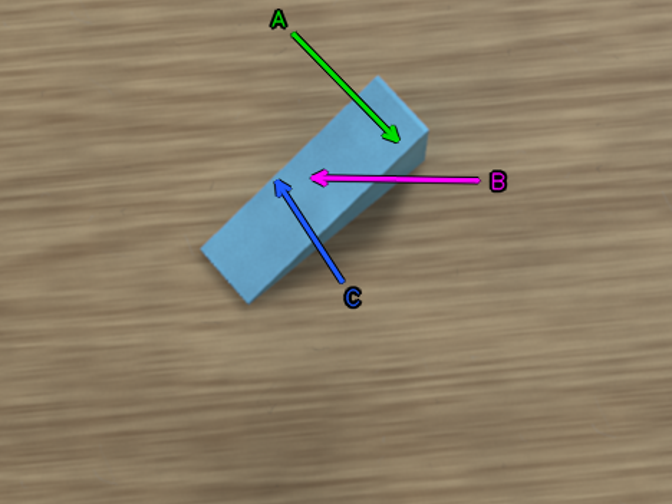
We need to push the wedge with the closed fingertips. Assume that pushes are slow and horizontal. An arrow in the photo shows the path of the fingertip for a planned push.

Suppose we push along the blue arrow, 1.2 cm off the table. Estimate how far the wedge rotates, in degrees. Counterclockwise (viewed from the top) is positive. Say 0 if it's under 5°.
-44
